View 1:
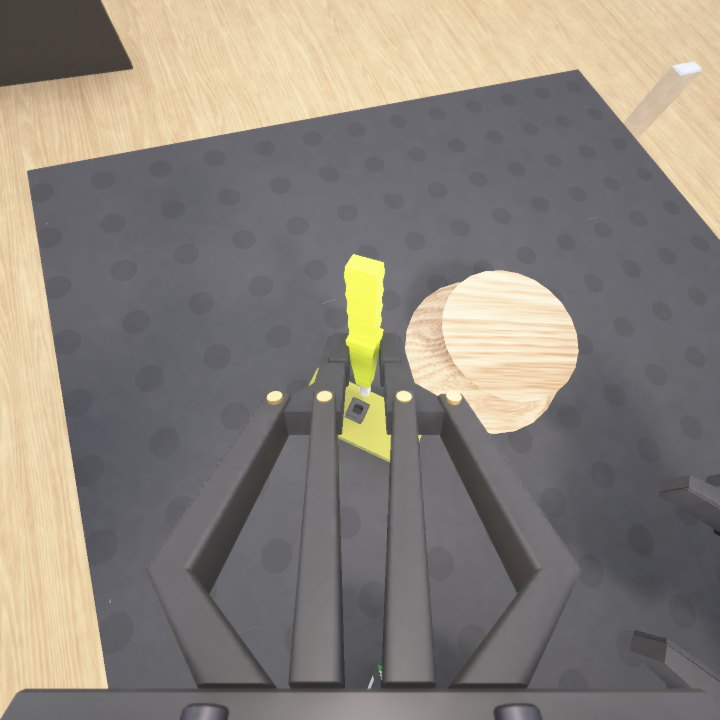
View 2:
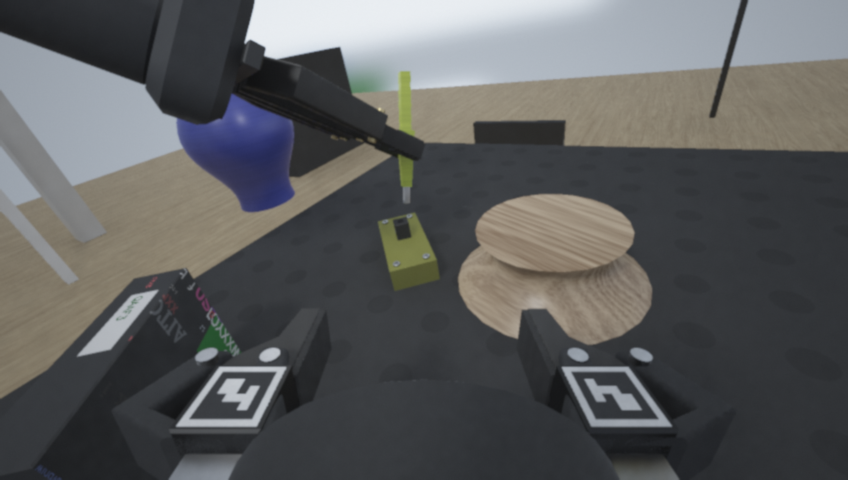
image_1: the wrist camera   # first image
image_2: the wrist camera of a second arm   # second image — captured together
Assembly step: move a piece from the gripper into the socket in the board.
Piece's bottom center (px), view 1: [365, 392]
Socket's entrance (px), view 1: [357, 409]
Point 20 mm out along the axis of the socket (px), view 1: [361, 402]
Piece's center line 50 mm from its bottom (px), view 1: [364, 331]
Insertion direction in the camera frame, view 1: [-0.11, 0.32, 0.94]
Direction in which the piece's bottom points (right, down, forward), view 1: [0.00, 0.55, 0.84]
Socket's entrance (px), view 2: [400, 221]
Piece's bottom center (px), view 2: [406, 202]
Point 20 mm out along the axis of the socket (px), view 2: [394, 195]
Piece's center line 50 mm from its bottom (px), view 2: [405, 126]
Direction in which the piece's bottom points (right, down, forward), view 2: [0.00, 0.95, 0.32]
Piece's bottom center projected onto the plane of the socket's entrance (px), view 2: [409, 218]
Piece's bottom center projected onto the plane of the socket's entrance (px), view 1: [362, 397]
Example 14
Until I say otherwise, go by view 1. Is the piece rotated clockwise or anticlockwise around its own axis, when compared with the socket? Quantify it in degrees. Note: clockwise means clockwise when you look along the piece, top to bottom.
Hard to tell from this view: somewhere between 16 deg clockwise and 13 deg anticlockwise. A closer look or another angle would help.
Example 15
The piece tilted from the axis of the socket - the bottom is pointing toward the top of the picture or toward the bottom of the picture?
Down
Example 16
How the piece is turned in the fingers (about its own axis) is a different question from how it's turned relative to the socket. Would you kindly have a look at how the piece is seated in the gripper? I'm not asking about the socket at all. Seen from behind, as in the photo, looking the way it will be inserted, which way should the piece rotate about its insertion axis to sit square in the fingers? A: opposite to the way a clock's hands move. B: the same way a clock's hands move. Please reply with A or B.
A
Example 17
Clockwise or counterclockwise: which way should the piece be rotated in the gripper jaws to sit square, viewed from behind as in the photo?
Counterclockwise
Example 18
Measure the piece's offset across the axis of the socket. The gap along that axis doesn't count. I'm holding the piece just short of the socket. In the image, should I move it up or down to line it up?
down
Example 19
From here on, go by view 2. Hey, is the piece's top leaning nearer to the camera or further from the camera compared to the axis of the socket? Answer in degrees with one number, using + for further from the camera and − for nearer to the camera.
+12
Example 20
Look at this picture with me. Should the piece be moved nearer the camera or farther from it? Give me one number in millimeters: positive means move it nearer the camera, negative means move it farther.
+0.8 mm
